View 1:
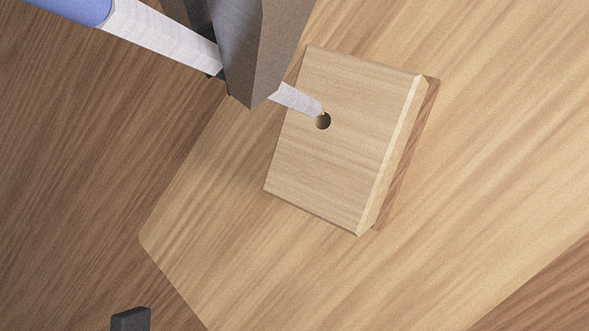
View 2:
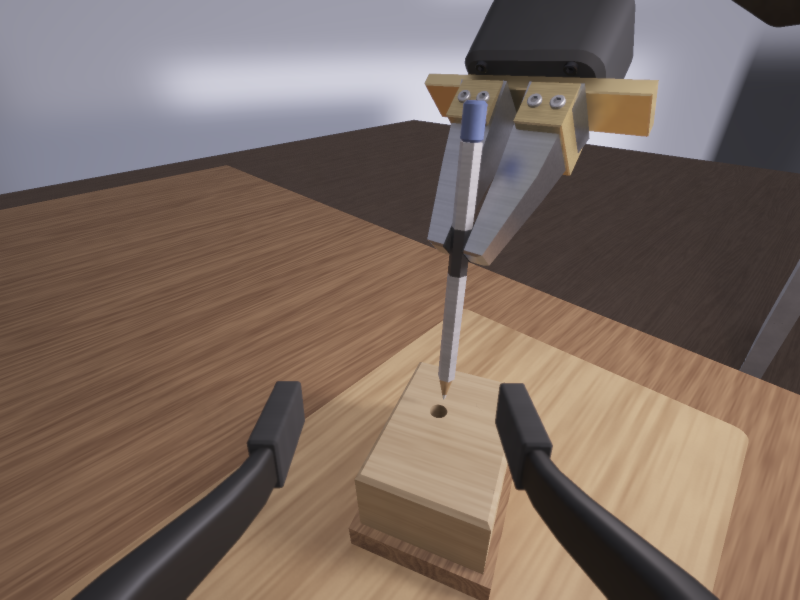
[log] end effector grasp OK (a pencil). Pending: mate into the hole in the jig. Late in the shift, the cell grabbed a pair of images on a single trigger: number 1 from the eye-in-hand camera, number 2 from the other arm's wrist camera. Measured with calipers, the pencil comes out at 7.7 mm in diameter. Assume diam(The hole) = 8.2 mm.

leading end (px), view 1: [323, 113]
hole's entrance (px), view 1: [322, 120]
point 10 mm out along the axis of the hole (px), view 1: [314, 119]
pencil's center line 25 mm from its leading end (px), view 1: [302, 103]
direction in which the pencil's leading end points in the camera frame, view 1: [0.39, 0.02, 0.92]
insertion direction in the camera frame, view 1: [0.43, -0.06, 0.90]
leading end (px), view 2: [443, 399]
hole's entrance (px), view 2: [438, 411]
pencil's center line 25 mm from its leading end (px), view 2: [448, 354]
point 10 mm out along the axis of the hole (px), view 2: [439, 395]
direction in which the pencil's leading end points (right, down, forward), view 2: [-0.03, 0.88, 0.47]
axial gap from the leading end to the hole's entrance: 5.1 mm
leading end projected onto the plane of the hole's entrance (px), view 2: [443, 406]
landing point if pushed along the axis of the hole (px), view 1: [327, 114]
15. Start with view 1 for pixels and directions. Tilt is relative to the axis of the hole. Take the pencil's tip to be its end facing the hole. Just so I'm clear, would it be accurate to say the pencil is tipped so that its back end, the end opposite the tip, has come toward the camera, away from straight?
Yes
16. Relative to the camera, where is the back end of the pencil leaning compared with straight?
Toward the camera
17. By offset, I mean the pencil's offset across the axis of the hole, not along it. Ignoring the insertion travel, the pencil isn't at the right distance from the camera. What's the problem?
It's too close to the camera.
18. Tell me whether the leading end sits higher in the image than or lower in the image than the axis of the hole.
higher
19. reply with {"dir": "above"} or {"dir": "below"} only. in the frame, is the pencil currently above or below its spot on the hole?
{"dir": "above"}
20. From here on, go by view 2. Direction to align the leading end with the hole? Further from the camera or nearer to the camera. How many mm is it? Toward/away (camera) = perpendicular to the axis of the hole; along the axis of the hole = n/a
nearer, 3.0 mm
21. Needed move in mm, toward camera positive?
3.0 mm
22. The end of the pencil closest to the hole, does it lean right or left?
It leans left.
